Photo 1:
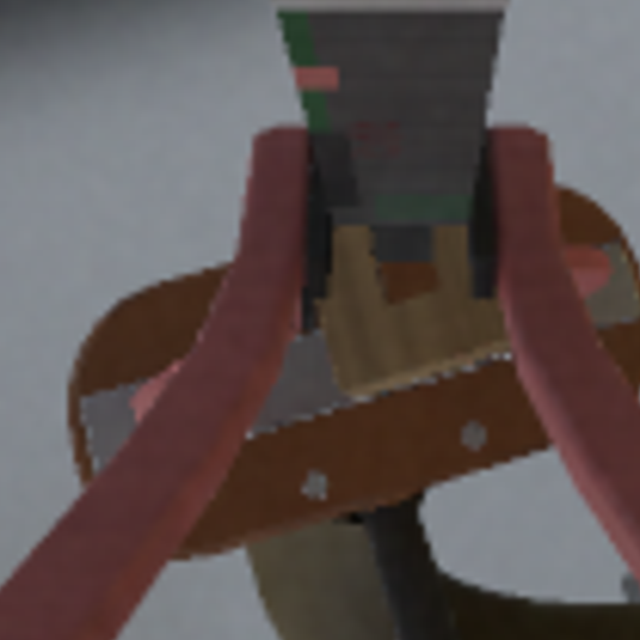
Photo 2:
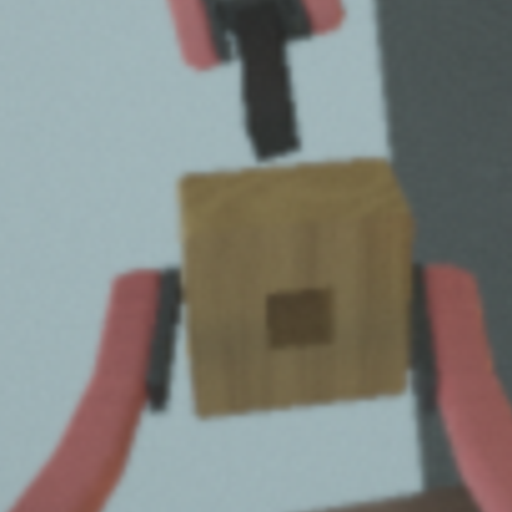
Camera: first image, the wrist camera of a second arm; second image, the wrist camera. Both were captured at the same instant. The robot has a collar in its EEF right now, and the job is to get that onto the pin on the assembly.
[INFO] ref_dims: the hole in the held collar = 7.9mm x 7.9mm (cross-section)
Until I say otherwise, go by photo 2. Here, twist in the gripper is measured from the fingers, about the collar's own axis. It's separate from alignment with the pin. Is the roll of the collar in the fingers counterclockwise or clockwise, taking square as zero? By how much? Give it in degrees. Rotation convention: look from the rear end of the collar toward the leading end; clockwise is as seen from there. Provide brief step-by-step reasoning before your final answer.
Across its leading end, its midline runs from (180, 264) to (386, 243)
Square in the fingers, that would run from (180, 264) to (386, 244)
So it's rolled about 0°
Final answer: 0 degrees

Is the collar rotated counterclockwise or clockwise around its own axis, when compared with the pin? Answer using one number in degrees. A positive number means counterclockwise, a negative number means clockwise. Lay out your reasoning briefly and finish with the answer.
Across its leading end, its midline runs from (180, 264) to (386, 243)
Matched to the pin, that would run from (186, 289) to (382, 219)
So it's rolled about 16° clockwise
Final answer: -16
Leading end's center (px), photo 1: (405, 269)
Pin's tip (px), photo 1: (403, 232)
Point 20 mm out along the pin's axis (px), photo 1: (404, 259)
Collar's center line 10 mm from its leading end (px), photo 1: (412, 279)
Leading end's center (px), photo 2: (284, 254)
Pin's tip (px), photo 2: (272, 138)
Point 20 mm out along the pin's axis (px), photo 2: (280, 217)
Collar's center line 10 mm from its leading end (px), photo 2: (297, 303)
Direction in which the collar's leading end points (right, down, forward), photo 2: [-0.16, -0.40, 0.90]
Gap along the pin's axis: 27.9 mm
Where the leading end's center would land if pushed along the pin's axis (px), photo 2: (272, 138)
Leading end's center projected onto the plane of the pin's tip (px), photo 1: (403, 232)
